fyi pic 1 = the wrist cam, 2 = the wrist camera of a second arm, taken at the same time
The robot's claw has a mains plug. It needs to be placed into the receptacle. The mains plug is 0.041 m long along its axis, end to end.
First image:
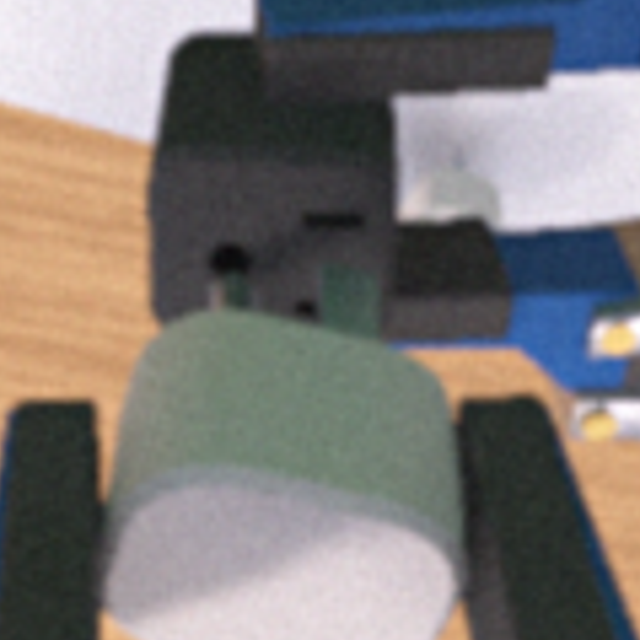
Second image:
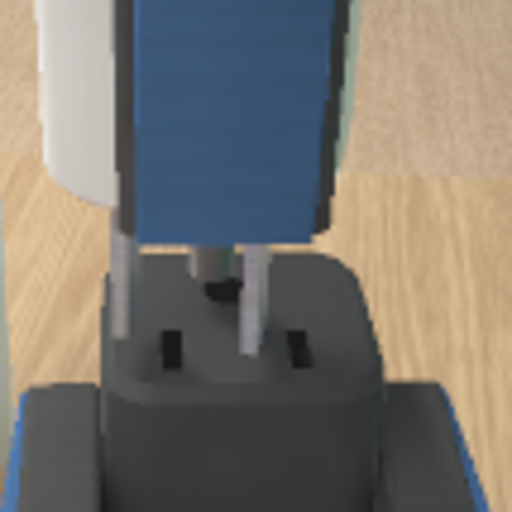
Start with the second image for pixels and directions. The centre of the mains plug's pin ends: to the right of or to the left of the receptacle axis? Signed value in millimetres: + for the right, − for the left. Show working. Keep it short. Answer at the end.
Tip at (200, 303), receptacle at (232, 321)
Gap along the axis ≈ 2.4 mm
Pushed straight in, it lands at (199, 323)
Its miss has a component of 32.1 px to the left
Scale that way ≈ 9.75 px/mm
Offset = 32.1 / 9.75 = 3.3 mm
Answer: -3.3

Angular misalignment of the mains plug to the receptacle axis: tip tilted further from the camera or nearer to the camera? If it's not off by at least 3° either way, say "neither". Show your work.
Tip at (200, 303)
10 mm back along its center line: (201, 218)
If it were straight, that would be at (201, 218)
The difference has a component of 0.3 px nearer to the camera
At about 4.93 px/mm, that's 0.3 / 4.93 = 0.1 mm
Its rear end leans asin(0.1 / 10) = 1° that way, so its tip points further from the camera
Answer: neither

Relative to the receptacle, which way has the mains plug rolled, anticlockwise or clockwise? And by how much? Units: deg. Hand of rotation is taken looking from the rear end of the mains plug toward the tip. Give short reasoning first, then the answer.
Across its tip, its midline runs from (132, 295) to (269, 312)
Matched to the receptacle, that would run from (130, 304) to (270, 303)
So it's rolled about 14° clockwise
Answer: 14° clockwise

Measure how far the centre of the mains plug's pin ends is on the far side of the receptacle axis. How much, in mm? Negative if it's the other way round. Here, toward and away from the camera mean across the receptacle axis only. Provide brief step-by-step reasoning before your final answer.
The second image: tip at (200, 303), receptacle at (232, 321)
The first image: tip at (285, 300), receptacle at (283, 263)
Let g be the gap along the axis, d the offset away from the second image's camera, and s the offset to the right in the second image
s ≈ -3.3 mm
In the second image it looks 1.6 mm out along the axis: 0.84 g + 0.55 d + 0.01 s = 1.6
In the first image it looks 0.4 mm across the axis (right is positive): -1.0 d + 0.08 s = 0.4
Solving: g = 2.4 mm, d = -0.7 mm
Answer: -0.7
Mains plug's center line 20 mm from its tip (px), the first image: (281, 427)
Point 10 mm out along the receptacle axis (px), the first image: (280, 322)
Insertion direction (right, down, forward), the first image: [0.13, -0.60, 0.79]
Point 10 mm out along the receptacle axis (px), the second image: (234, 236)
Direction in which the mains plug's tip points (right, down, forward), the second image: [0.02, 0.87, 0.49]
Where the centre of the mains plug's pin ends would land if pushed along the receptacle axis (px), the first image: (285, 287)

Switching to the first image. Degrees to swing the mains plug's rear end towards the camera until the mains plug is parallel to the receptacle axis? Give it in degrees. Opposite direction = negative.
0
